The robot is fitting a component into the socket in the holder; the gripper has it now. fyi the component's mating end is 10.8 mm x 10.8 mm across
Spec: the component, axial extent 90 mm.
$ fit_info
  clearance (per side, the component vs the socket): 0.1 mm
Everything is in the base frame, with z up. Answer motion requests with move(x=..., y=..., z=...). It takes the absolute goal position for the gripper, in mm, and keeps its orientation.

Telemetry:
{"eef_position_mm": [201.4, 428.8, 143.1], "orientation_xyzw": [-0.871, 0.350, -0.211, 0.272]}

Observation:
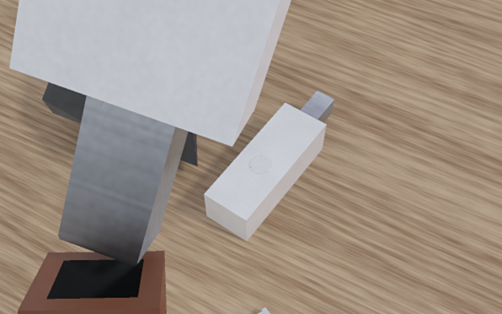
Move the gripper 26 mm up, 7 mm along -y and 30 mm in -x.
move(x=171.4, y=421.8, z=169.1)
